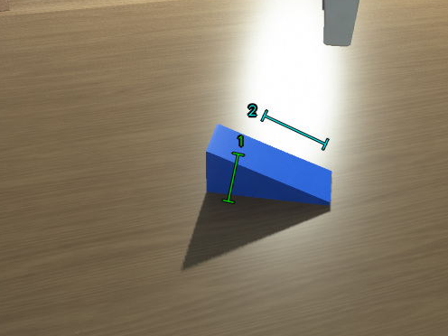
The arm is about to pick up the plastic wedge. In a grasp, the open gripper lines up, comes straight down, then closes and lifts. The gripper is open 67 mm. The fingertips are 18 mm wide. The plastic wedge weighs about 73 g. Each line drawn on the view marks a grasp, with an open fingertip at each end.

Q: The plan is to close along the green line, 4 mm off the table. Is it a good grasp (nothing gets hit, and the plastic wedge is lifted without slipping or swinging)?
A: Yes.
